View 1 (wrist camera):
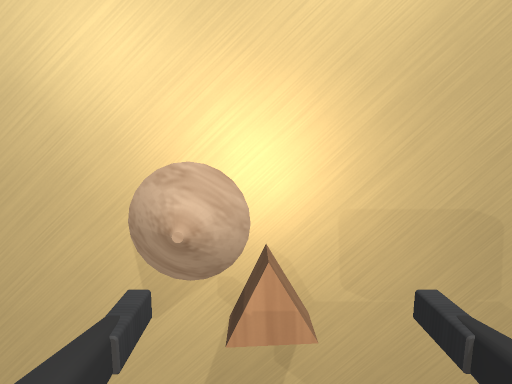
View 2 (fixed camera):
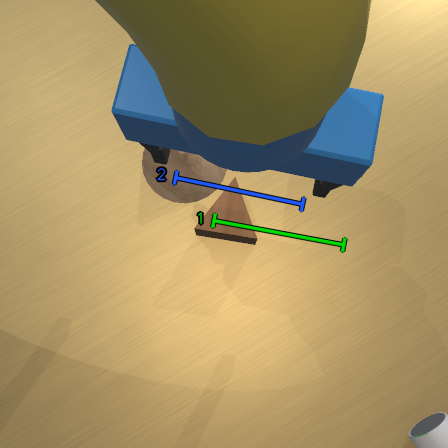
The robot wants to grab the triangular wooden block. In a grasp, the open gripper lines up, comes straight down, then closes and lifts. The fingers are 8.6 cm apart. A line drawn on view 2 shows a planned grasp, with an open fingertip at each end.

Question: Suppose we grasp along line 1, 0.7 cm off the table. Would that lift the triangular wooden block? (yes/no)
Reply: no
